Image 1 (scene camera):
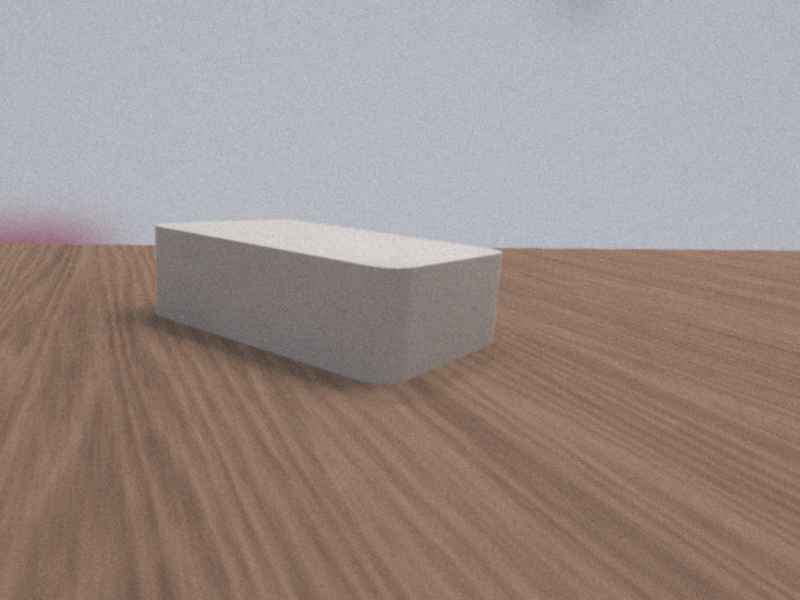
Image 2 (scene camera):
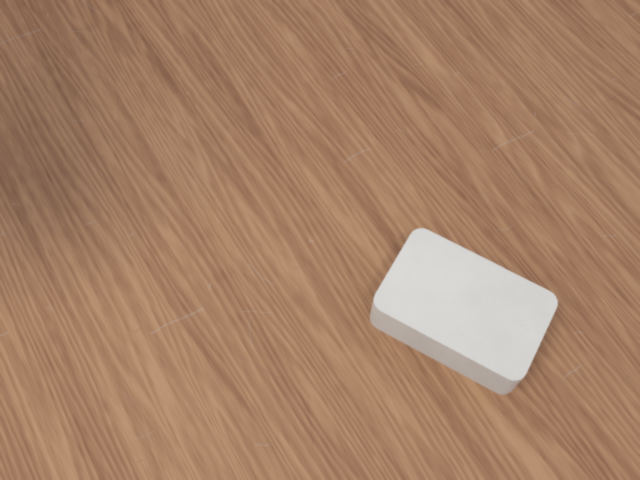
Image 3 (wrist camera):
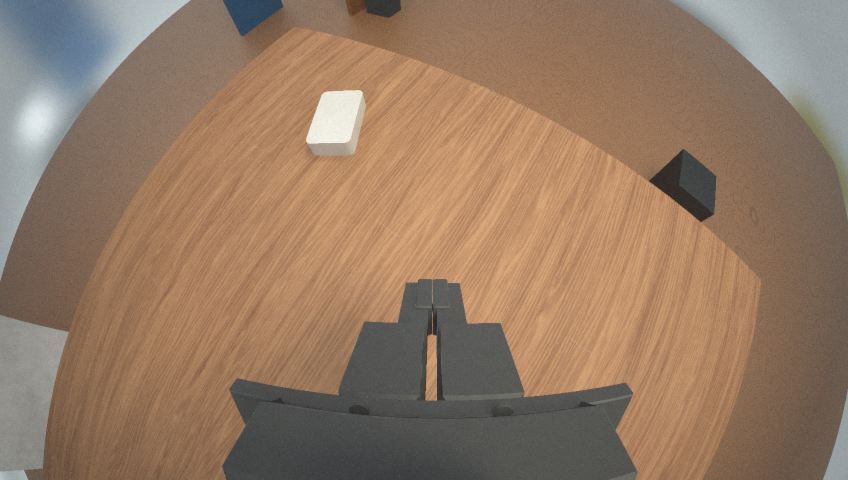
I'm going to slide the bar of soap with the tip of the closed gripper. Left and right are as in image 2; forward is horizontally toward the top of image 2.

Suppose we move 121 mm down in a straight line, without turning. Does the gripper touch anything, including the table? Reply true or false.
false
